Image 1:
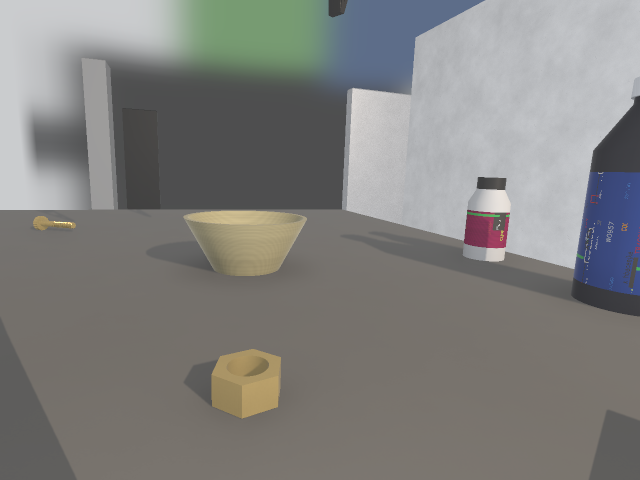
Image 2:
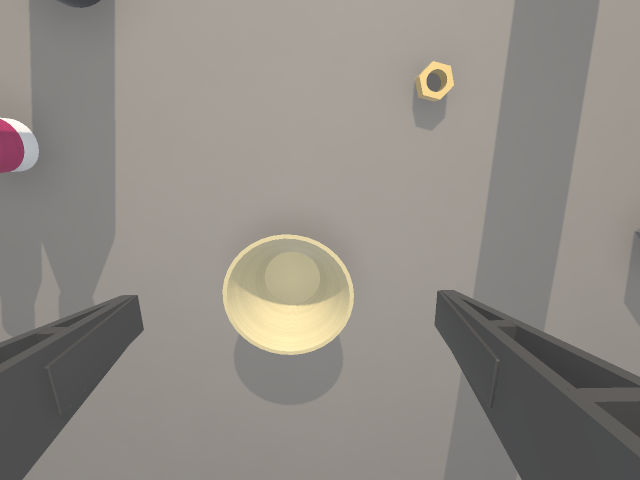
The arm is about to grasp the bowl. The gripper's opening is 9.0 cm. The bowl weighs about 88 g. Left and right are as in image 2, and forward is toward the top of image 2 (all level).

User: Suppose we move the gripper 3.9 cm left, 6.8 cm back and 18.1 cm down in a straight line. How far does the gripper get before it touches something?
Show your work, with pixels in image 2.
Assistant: Path of the gripper's tip: [288, 310] to [265, 283]
Height above the table: 21.1 cm to 3.1 cm
Nothing is in the way.
Answer: All the way
